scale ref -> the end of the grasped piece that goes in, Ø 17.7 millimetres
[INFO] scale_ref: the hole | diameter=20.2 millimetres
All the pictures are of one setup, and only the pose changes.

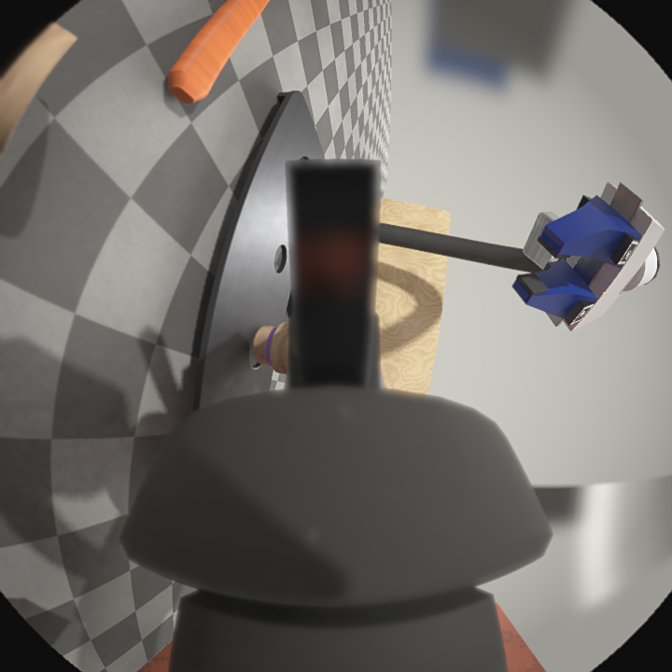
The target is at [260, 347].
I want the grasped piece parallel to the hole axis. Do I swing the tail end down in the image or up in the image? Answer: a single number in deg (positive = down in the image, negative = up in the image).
5

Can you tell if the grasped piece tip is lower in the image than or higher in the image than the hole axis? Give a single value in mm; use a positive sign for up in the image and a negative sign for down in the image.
1.7
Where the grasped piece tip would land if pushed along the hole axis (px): [259, 343]

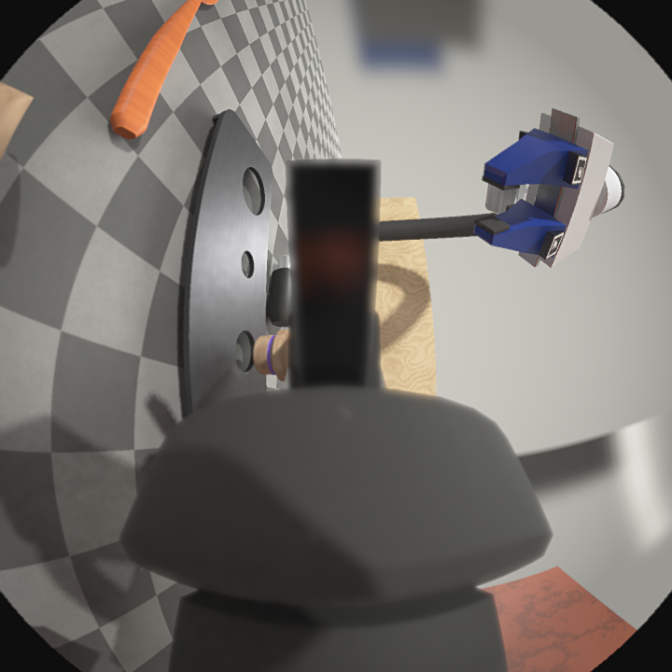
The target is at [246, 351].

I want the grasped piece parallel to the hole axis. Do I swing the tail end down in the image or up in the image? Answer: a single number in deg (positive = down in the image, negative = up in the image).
0

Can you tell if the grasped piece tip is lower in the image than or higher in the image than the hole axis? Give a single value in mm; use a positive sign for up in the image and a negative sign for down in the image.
-1.3
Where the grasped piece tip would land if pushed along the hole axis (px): [241, 354]

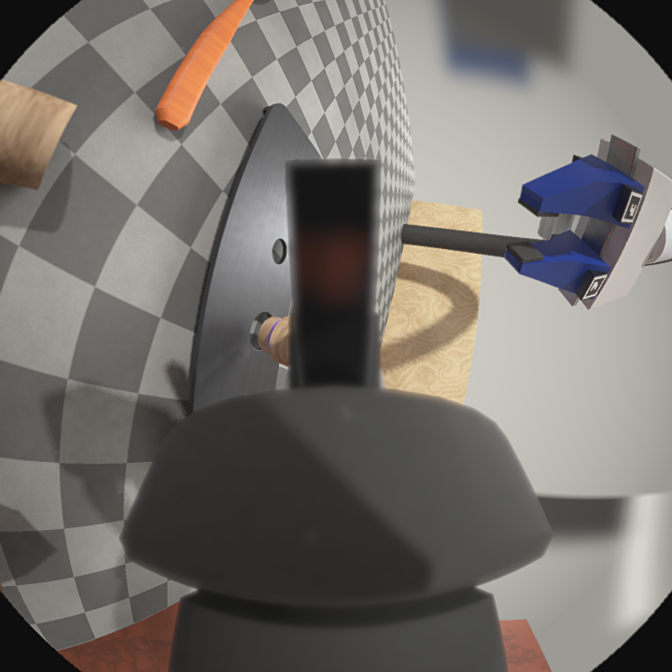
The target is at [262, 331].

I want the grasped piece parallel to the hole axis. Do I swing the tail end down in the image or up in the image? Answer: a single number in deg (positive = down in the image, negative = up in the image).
-5
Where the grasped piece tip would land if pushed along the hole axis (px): [256, 330]

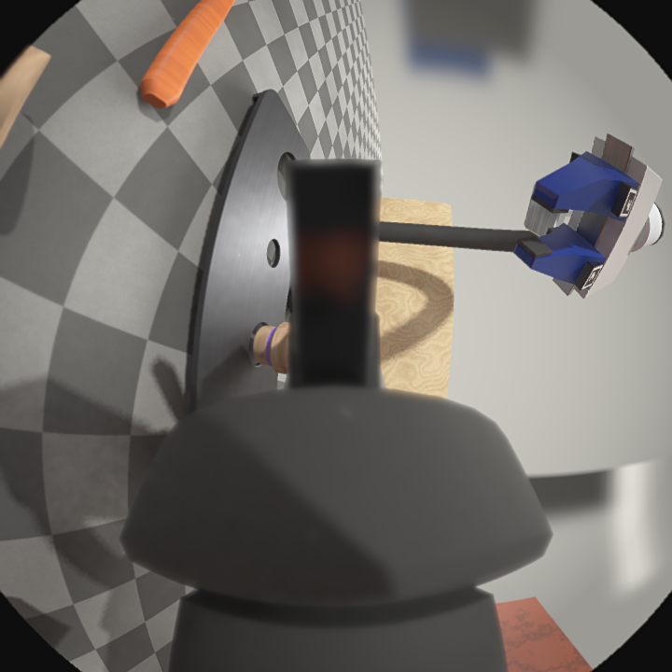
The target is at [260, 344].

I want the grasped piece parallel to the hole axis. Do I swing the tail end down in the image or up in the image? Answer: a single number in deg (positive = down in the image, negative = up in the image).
0

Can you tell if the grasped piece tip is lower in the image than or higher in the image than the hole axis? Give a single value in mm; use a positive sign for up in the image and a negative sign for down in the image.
0.0
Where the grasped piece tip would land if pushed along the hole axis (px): [260, 344]

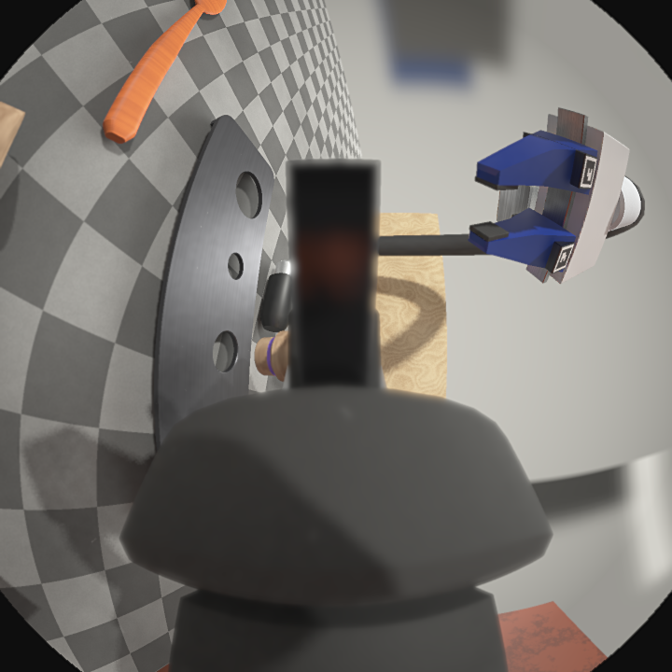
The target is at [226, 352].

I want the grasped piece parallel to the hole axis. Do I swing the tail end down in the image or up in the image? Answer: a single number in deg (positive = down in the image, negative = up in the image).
5

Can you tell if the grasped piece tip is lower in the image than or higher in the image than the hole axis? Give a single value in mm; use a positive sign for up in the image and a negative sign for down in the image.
-0.4
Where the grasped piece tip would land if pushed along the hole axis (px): [230, 353]

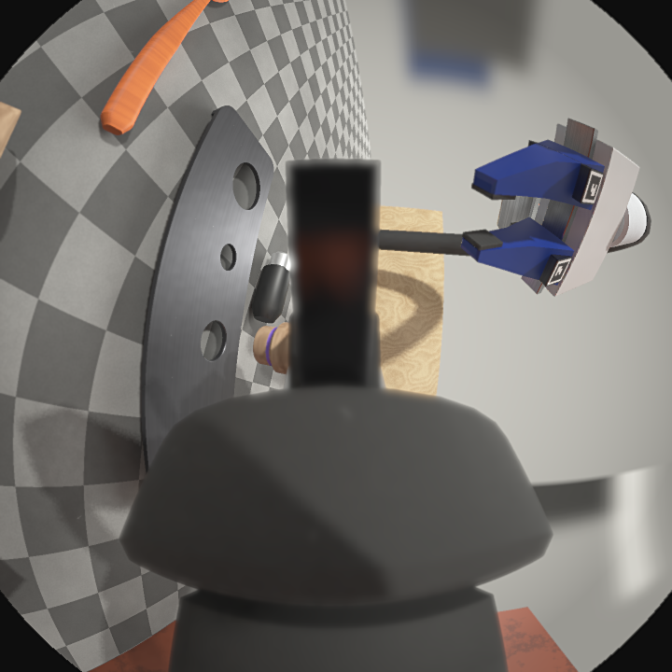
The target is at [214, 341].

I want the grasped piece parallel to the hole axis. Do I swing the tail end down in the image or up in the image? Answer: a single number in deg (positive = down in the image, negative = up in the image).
0

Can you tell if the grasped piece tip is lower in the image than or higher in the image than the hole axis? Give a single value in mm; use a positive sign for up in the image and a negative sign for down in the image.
2.2
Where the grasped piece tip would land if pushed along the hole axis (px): [217, 337]

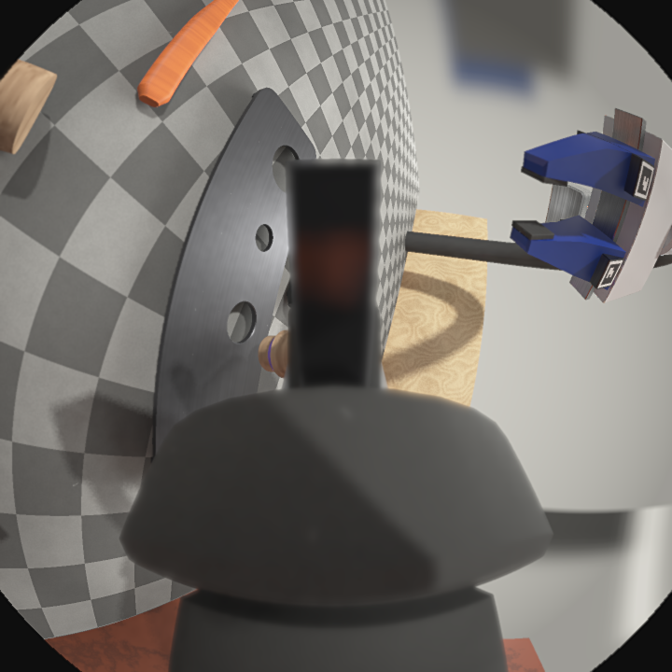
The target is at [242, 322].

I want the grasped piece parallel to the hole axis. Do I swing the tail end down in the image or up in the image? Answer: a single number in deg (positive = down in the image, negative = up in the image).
10

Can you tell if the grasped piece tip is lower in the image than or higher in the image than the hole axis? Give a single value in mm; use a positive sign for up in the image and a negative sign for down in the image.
-11.0
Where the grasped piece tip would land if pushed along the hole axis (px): [251, 348]

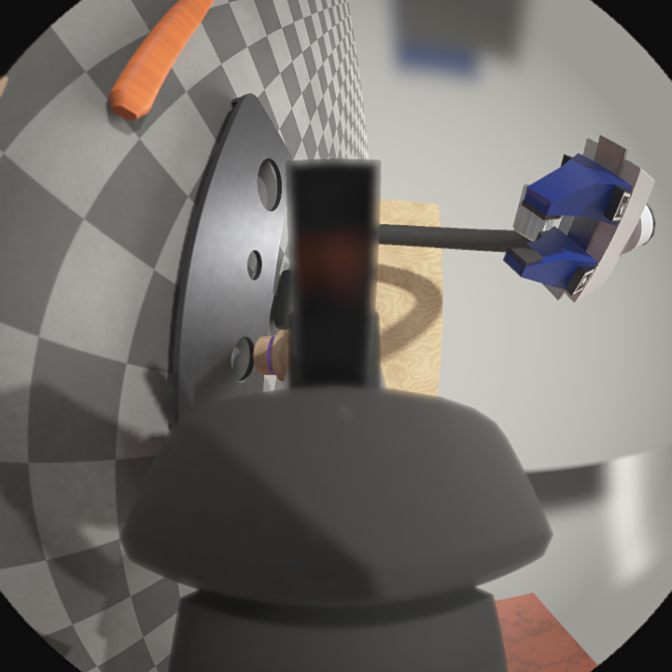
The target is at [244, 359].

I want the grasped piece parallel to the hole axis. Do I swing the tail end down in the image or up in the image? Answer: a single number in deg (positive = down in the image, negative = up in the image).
7

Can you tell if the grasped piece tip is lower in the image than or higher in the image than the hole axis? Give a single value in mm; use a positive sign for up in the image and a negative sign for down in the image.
3.1
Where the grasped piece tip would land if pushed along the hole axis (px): [249, 353]
